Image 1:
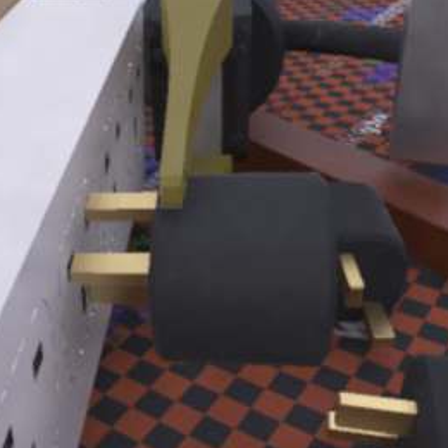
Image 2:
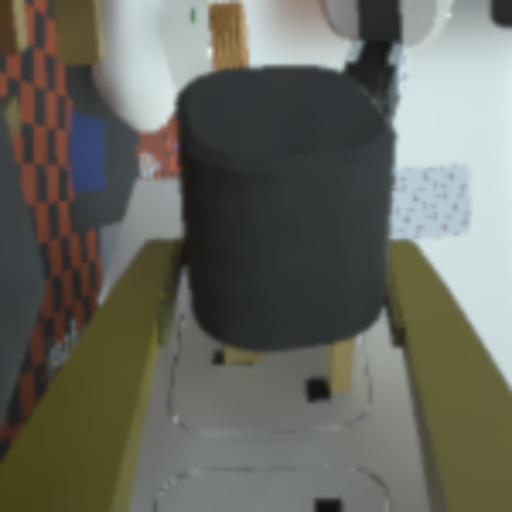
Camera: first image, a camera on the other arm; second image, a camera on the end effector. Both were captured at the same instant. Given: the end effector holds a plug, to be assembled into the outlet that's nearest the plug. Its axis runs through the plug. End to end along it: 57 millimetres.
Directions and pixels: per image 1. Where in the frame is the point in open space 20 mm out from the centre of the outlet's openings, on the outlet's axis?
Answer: (162, 277)
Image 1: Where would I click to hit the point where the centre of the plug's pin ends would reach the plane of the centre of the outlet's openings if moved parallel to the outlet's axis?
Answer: (81, 265)
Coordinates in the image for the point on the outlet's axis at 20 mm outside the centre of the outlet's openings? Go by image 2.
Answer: (264, 280)
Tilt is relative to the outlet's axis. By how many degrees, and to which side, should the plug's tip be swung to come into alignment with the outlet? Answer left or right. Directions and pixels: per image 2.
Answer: 3 degrees, right
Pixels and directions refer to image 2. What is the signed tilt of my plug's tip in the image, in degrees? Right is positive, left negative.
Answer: -3°
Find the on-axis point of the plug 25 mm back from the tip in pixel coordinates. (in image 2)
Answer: (280, 256)
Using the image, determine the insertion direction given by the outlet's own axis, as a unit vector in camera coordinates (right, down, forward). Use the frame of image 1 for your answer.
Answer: [-0.99, -0.05, 0.16]
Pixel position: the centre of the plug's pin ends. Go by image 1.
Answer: (84, 265)
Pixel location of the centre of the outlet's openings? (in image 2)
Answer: (269, 356)
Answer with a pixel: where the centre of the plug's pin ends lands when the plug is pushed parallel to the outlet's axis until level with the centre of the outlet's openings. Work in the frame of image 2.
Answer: (280, 356)
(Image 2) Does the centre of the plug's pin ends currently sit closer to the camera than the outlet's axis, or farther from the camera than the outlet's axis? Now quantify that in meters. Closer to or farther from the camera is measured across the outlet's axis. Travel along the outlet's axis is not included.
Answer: 0.0005 m closer
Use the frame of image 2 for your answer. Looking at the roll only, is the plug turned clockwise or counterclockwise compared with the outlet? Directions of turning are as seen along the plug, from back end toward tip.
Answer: Counterclockwise
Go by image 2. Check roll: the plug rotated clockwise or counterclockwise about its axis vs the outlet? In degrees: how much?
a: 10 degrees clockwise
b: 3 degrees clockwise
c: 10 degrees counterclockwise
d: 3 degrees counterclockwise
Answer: c
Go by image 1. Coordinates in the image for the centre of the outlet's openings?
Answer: (82, 273)
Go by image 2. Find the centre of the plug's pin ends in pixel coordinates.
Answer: (279, 354)
